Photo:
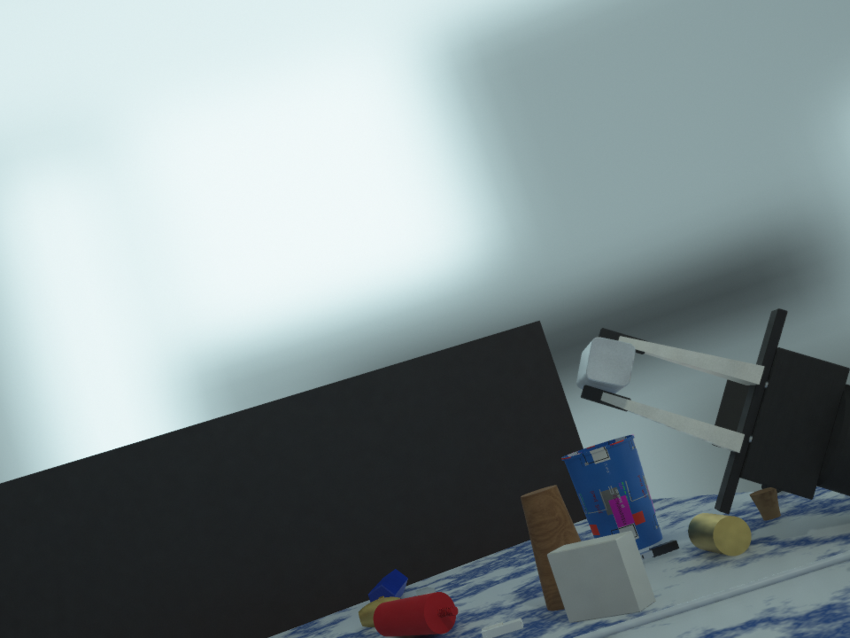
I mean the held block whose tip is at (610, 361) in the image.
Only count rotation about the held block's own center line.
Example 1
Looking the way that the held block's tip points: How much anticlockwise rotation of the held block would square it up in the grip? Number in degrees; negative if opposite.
5.4
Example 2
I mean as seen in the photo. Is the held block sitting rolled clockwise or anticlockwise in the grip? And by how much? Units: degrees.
anticlockwise, 5.4°
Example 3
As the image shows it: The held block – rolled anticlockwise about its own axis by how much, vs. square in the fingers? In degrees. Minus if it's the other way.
5.4
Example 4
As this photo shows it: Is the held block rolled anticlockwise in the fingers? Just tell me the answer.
yes
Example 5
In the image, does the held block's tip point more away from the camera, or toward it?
toward
